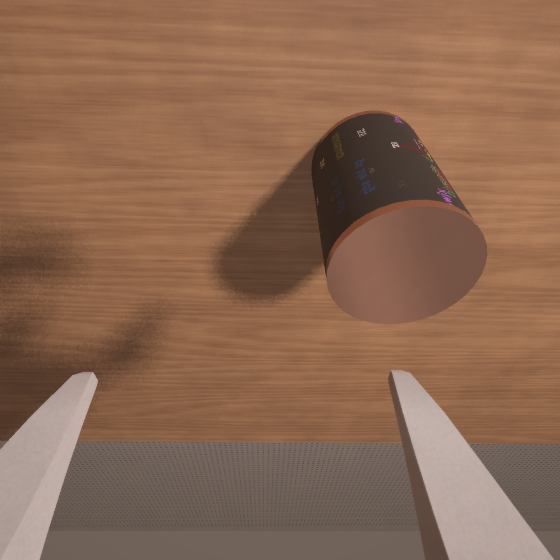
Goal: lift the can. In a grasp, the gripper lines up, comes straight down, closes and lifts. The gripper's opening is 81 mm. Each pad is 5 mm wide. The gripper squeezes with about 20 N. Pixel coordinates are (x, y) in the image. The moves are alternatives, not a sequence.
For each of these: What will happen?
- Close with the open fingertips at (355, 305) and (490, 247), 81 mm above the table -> It slips out as the fingers close.
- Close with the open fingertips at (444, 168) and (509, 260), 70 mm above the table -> A finger hits the can on the way in.
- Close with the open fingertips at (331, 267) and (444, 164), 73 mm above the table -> It's held firmly, and lifts cleanly.
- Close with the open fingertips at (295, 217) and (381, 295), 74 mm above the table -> It slips out as the fingers close.
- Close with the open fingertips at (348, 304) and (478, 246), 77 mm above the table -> It slips out as the fingers close.
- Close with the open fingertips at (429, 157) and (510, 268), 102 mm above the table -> It slips out as the fingers close.
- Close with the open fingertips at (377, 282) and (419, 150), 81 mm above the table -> A finger hits the can on the way in.
